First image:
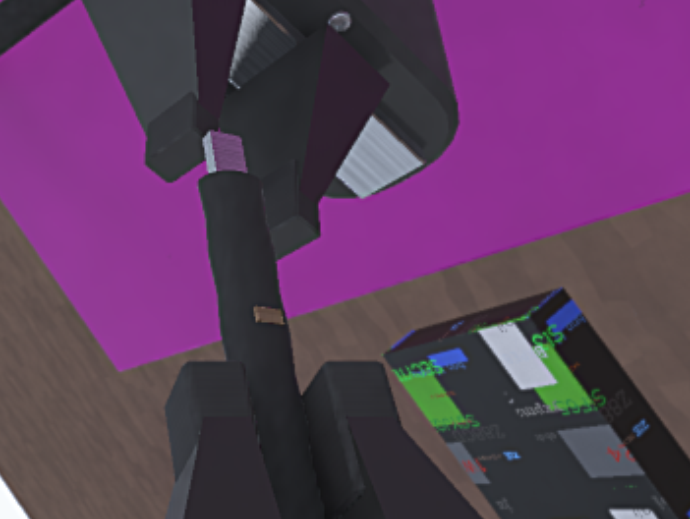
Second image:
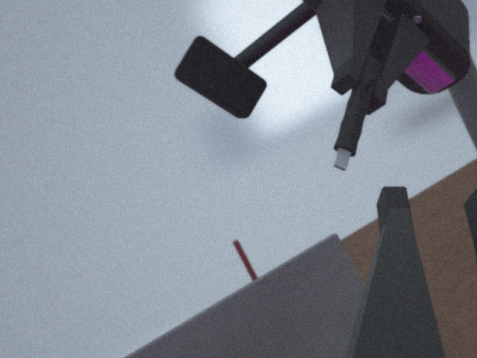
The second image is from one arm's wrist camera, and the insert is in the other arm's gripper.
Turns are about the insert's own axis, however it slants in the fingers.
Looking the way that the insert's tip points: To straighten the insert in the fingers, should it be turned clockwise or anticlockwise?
anticlockwise

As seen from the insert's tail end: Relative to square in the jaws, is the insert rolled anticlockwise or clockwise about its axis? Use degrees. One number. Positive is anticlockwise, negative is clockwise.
-17

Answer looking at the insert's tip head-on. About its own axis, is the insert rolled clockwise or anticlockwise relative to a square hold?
anticlockwise

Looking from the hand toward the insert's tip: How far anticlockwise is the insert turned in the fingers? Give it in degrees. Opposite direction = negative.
-17
